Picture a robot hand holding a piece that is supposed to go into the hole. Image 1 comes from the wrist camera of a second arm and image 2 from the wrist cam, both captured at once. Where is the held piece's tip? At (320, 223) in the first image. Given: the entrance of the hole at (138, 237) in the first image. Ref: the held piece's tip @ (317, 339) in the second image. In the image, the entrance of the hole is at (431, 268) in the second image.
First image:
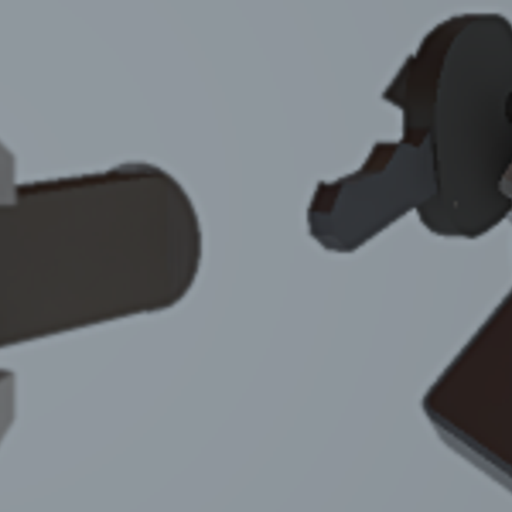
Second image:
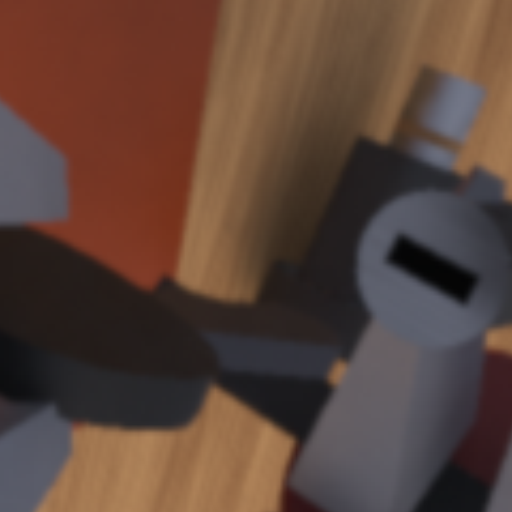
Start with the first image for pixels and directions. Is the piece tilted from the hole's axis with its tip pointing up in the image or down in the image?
Down
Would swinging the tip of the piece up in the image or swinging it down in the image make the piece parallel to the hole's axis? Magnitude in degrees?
Up, 12.6°
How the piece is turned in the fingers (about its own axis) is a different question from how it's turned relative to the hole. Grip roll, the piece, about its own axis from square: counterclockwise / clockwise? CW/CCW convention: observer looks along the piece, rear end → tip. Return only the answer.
Clockwise
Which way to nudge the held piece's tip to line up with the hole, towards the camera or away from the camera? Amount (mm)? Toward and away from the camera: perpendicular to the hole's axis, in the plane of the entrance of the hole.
Away, 4.4 mm
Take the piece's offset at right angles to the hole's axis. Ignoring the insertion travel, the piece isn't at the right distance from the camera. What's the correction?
Move it farther from the camera.
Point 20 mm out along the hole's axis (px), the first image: (260, 213)
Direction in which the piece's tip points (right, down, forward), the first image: [-0.68, 0.32, -0.66]
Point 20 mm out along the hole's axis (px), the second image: (348, 279)
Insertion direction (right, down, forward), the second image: [0.57, 0.00, 0.82]
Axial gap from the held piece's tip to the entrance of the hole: 23.4 mm
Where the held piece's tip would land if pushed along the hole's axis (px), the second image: (418, 320)
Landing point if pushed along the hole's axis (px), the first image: (180, 253)
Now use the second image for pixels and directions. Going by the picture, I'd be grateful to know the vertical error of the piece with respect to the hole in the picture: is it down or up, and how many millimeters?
Down, 4.5 mm
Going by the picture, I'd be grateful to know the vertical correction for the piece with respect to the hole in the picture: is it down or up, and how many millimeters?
Up, 4.5 mm
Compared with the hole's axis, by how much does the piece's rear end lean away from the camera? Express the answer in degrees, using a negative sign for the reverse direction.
+8.6
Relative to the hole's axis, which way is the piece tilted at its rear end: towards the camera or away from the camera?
Away
